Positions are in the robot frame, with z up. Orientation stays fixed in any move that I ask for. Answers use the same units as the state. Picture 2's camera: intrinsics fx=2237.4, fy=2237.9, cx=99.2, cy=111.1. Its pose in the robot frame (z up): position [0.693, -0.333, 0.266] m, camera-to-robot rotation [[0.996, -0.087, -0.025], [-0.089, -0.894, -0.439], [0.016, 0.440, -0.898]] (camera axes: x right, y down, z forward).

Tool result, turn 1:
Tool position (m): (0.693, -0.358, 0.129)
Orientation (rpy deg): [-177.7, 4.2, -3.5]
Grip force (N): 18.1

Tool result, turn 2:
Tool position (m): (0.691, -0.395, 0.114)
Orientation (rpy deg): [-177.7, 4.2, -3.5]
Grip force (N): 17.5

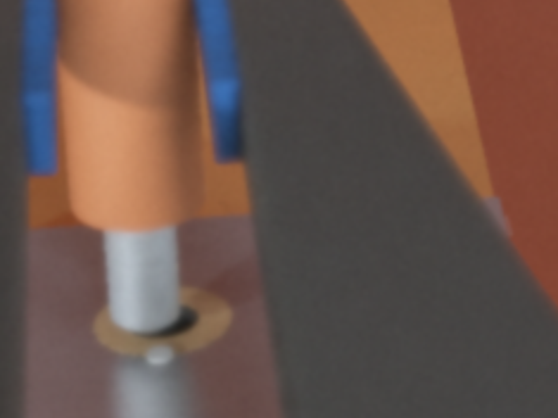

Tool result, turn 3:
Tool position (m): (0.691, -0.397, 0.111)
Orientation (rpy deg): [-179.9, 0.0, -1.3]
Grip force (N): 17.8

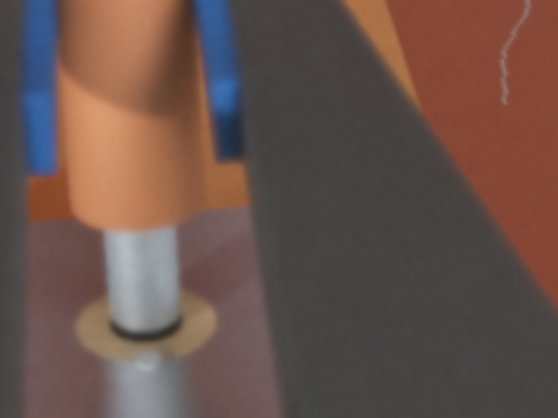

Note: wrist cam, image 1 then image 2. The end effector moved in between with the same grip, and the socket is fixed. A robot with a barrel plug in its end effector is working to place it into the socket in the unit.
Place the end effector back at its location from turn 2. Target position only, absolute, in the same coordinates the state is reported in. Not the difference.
(0.691, -0.395, 0.114)
